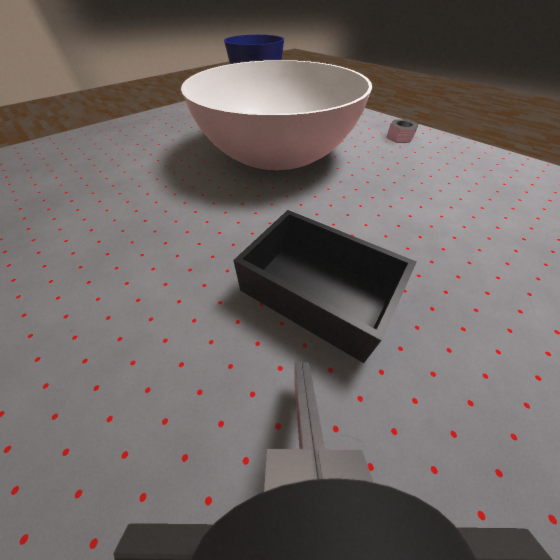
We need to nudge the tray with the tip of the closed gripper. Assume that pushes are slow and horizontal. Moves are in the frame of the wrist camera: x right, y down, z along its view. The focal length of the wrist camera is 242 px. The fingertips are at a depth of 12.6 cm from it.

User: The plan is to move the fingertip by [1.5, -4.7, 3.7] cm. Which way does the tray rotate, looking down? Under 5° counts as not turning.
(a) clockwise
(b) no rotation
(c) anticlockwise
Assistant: b

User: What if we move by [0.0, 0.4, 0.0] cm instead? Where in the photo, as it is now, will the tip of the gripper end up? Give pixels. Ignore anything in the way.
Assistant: [301, 380]
